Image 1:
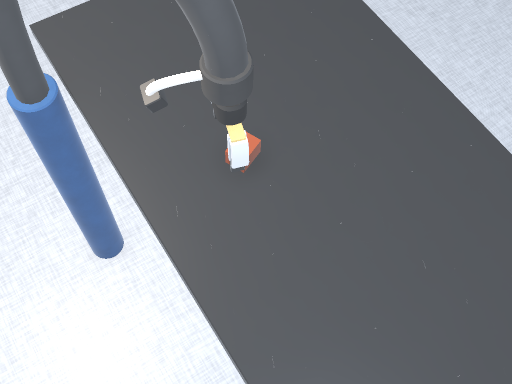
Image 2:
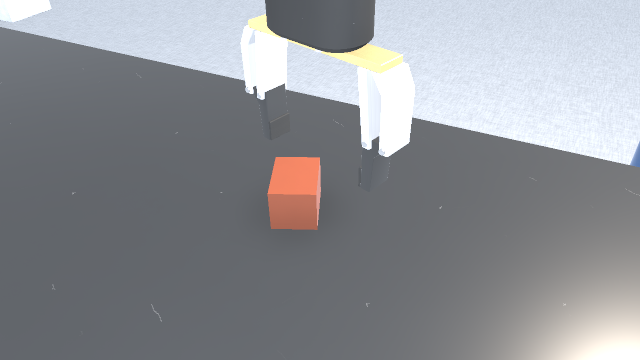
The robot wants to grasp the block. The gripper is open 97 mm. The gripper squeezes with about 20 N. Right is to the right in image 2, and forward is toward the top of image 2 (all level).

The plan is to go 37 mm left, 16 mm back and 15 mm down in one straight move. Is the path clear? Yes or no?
Yes
